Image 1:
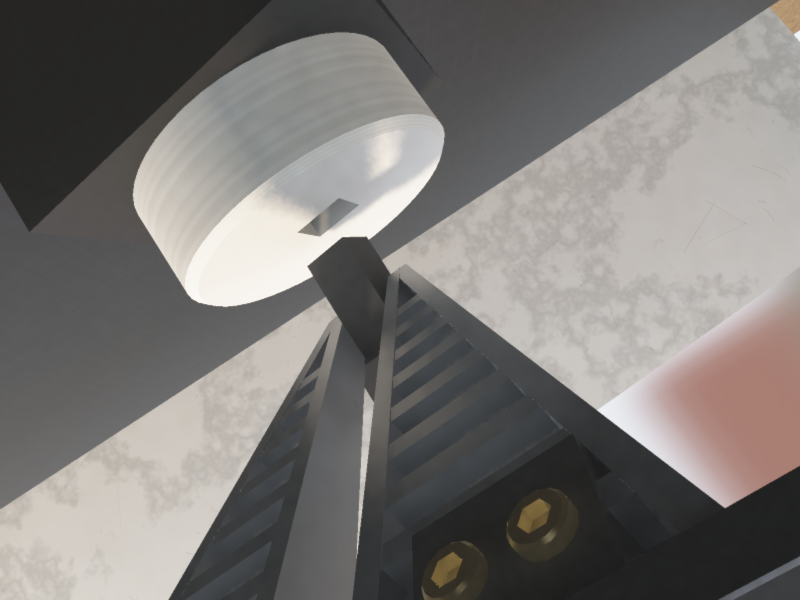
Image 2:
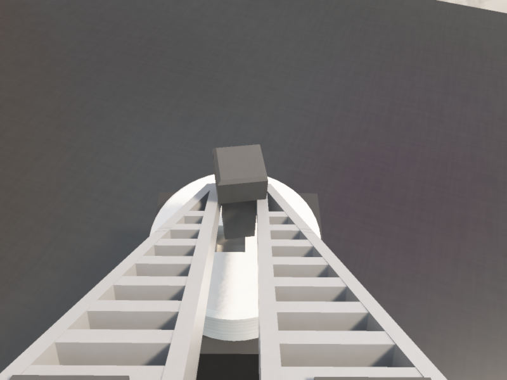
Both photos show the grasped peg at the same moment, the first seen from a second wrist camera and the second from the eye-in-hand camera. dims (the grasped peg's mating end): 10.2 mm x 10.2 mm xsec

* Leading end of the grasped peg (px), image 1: (337, 251)
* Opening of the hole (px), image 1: (329, 218)
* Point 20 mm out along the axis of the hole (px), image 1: (383, 297)
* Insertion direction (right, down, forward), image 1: [-0.56, -0.81, 0.17]
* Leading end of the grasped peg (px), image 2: (237, 225)
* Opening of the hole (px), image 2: (229, 238)
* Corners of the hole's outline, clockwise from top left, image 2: (215, 225), (245, 225), (245, 252), (213, 252)
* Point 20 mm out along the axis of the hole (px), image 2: (227, 205)
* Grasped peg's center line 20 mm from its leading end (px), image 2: (238, 190)
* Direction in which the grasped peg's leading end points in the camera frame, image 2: [-0.04, 0.62, 0.79]
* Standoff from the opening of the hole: 6 mm
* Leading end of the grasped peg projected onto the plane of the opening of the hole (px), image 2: (238, 234)
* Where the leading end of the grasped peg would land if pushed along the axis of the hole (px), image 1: (321, 227)
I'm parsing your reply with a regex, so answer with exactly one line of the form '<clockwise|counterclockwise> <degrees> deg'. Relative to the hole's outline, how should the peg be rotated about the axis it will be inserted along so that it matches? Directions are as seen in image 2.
clockwise 9 deg
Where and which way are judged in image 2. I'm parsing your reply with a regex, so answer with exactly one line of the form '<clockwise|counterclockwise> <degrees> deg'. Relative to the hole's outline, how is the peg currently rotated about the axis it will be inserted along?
counterclockwise 9 deg
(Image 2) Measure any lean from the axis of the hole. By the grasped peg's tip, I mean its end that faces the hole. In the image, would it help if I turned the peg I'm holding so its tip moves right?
Yes
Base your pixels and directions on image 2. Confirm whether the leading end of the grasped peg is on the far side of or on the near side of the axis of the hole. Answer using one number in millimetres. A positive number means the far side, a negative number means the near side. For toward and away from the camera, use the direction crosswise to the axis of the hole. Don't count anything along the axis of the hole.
1
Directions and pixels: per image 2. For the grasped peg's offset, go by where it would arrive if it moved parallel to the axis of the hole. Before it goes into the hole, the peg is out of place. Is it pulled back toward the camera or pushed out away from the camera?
Pushed out
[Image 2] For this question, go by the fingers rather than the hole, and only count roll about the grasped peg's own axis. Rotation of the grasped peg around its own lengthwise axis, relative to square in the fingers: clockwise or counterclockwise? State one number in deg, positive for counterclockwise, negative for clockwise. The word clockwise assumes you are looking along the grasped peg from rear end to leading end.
9
